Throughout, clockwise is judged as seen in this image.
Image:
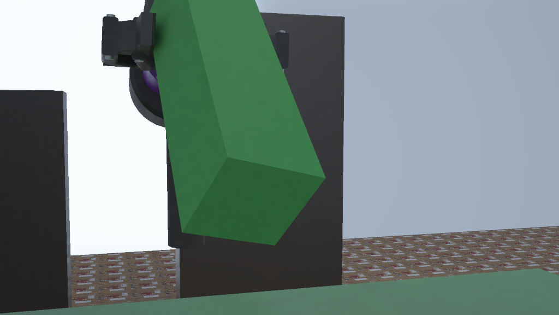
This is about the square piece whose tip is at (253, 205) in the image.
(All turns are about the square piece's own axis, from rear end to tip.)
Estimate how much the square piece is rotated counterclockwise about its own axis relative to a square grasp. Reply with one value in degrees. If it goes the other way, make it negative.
-17

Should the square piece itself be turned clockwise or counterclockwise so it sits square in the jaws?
counterclockwise
